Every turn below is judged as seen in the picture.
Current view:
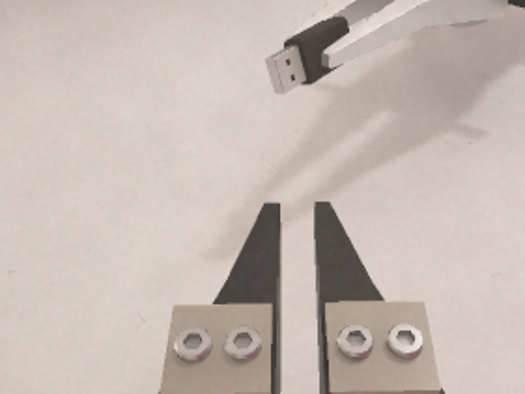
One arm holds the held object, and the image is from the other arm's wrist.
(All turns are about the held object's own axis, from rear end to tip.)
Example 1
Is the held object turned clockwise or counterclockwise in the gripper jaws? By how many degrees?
22 degrees counterclockwise
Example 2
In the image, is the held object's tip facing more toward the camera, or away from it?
Toward
